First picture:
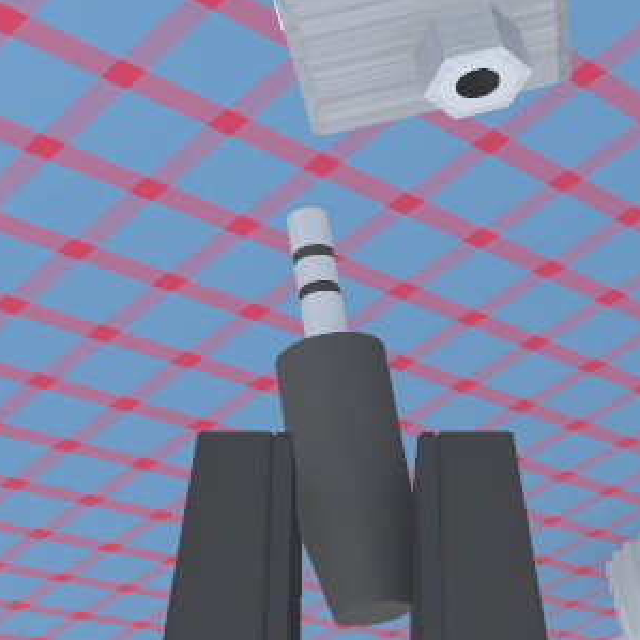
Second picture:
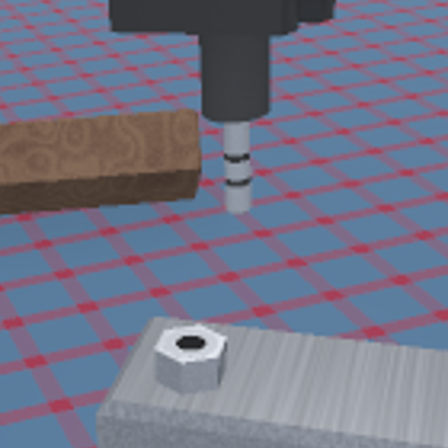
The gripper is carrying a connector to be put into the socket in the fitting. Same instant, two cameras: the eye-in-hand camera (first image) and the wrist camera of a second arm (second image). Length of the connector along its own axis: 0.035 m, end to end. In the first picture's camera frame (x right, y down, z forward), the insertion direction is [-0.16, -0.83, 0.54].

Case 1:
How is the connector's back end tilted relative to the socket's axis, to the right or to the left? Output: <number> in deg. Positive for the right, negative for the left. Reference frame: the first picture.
-1
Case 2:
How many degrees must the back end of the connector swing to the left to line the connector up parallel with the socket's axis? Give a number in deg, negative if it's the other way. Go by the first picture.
-1
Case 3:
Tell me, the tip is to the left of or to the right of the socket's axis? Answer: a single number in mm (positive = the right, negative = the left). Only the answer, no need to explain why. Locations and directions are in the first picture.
-17.5
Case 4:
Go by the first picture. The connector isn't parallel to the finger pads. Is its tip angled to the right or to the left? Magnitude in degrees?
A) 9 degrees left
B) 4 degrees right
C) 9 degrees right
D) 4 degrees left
A
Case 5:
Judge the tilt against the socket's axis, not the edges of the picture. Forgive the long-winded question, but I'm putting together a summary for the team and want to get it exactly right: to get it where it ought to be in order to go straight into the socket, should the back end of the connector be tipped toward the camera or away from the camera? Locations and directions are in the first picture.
Toward
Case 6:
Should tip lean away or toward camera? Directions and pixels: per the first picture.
away
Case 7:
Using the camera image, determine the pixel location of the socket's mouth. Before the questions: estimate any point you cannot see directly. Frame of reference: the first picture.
[477, 83]
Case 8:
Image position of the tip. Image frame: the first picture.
[306, 213]
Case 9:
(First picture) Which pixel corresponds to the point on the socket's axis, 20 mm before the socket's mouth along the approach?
[526, 263]
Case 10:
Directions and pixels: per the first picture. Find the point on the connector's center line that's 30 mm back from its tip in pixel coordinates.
[361, 544]
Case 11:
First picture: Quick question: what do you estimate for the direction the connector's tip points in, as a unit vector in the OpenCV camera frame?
[-0.16, -0.86, 0.48]
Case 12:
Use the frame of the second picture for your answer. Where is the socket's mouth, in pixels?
[190, 343]
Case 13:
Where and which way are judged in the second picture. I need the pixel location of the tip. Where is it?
[238, 211]
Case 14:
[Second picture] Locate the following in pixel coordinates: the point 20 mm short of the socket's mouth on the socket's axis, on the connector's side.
[192, 205]
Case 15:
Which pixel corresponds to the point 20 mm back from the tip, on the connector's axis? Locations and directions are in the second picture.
[235, 65]
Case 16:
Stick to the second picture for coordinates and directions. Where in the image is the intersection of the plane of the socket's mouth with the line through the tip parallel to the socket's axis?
[235, 285]
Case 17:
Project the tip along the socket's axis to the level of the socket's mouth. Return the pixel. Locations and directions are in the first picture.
[287, 108]
